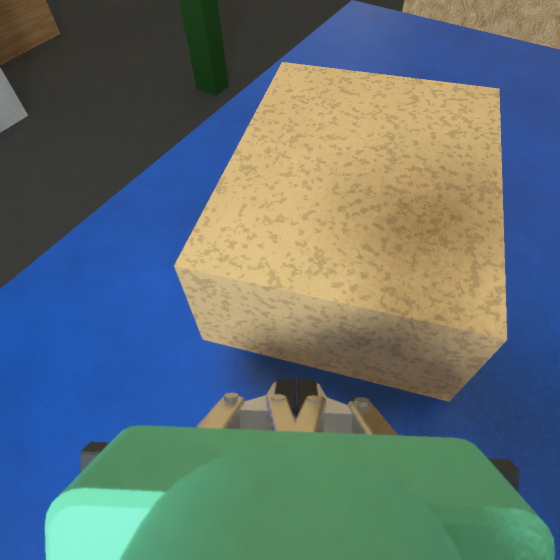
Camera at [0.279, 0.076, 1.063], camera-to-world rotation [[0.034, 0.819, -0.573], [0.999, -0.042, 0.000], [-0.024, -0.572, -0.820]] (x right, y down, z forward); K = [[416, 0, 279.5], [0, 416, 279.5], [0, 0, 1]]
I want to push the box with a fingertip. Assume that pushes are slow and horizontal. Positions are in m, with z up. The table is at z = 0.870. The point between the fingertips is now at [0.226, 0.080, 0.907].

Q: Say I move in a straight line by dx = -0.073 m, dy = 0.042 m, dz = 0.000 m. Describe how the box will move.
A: It slides, and turns counterclockwise by about 10° (seen from above).

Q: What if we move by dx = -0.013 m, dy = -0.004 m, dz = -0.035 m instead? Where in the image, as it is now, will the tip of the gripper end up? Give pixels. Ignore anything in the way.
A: [284, 397]
